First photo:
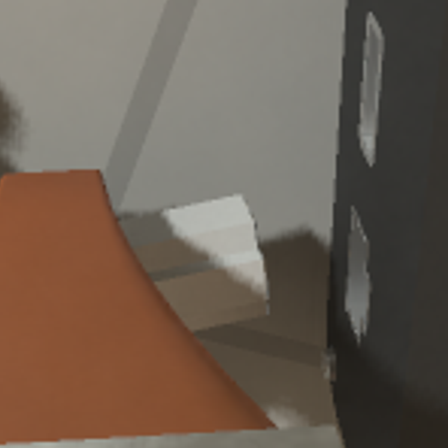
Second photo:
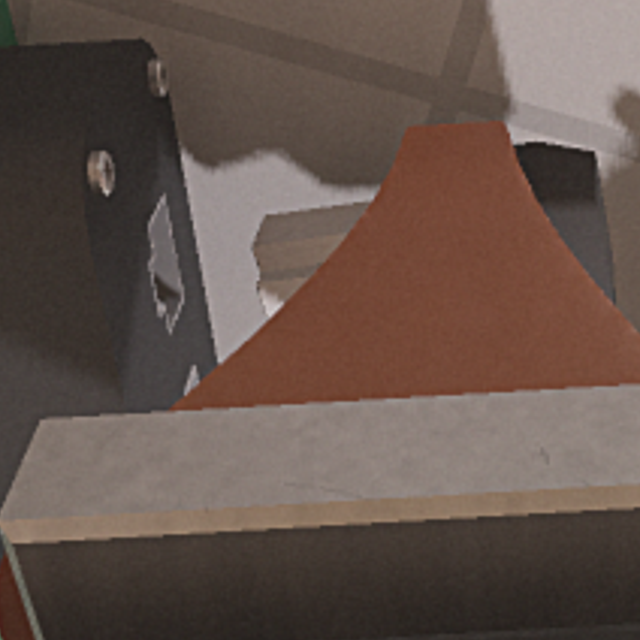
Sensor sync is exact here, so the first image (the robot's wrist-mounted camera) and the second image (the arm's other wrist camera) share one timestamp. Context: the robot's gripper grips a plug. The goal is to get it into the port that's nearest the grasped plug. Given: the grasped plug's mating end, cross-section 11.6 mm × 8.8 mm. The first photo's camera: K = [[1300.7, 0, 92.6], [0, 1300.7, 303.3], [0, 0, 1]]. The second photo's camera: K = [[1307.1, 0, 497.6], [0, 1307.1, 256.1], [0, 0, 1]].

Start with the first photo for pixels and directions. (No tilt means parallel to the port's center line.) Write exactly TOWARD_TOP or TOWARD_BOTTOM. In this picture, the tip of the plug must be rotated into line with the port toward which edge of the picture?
TOWARD_BOTTOM

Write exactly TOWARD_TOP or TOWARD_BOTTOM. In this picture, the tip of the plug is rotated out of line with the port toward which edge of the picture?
TOWARD_TOP

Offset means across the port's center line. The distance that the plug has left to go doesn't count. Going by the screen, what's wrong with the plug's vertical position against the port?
It's high

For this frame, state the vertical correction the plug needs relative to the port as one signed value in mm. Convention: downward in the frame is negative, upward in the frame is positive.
-3 mm
